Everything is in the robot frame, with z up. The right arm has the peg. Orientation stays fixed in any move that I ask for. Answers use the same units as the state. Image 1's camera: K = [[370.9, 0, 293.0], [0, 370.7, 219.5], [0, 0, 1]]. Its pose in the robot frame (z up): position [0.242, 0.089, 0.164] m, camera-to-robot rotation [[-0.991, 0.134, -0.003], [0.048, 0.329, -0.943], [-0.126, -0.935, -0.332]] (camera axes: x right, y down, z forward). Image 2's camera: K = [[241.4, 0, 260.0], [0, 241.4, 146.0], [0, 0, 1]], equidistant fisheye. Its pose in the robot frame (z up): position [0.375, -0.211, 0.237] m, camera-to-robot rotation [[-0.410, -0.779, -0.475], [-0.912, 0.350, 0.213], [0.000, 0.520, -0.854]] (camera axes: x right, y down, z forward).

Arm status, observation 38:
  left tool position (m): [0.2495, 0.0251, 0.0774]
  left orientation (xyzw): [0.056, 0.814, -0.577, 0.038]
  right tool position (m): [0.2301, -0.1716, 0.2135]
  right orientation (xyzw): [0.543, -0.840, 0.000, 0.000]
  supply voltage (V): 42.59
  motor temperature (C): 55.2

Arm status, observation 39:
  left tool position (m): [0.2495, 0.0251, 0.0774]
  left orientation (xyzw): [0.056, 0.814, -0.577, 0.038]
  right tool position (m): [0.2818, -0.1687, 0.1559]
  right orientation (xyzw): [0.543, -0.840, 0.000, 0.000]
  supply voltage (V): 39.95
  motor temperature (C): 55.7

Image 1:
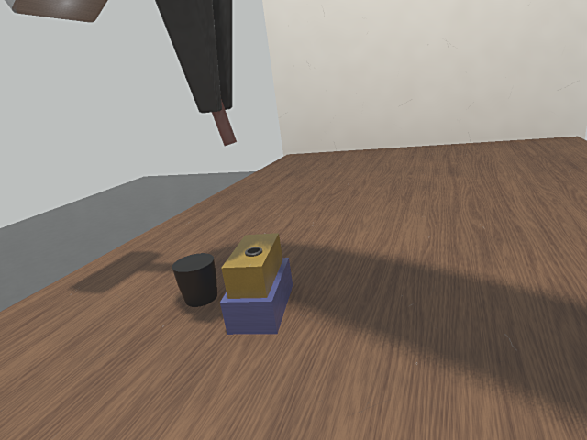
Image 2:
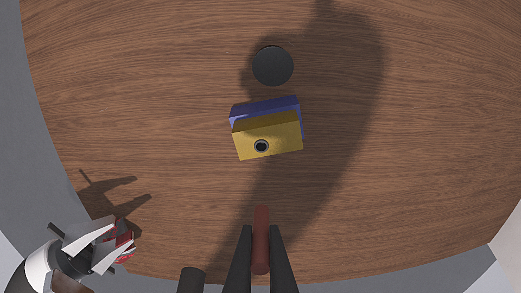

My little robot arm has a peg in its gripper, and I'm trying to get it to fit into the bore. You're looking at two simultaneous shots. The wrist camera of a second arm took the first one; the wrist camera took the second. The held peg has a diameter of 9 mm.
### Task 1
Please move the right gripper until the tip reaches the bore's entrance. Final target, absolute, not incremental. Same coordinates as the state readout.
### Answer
[0.2790, -0.1675, 0.0766]
